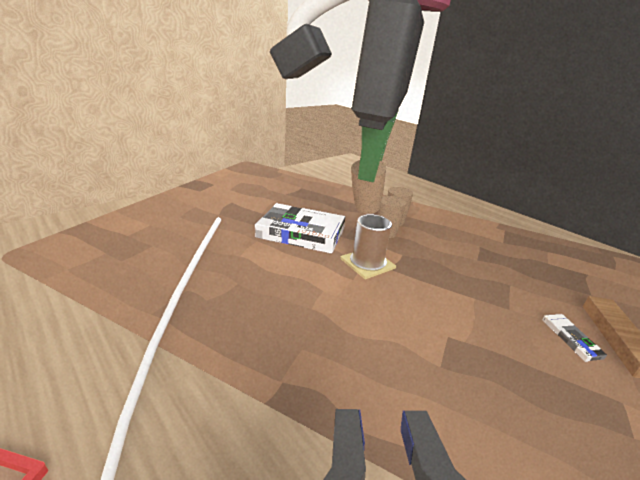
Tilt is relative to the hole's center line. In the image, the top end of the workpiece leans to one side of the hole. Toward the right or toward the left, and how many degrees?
Toward the left, 6°

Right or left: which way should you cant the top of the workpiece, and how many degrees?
Right, 6 degrees

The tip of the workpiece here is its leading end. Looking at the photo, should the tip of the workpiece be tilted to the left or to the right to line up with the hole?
To the left.

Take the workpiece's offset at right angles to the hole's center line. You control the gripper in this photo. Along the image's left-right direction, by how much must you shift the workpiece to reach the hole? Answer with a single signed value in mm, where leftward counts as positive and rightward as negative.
-8.6 mm

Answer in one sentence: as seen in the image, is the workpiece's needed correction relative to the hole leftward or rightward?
Its needed correction is rightward.

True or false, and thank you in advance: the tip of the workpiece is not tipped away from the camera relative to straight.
False

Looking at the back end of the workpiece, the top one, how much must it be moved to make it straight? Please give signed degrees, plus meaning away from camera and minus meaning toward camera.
+16°
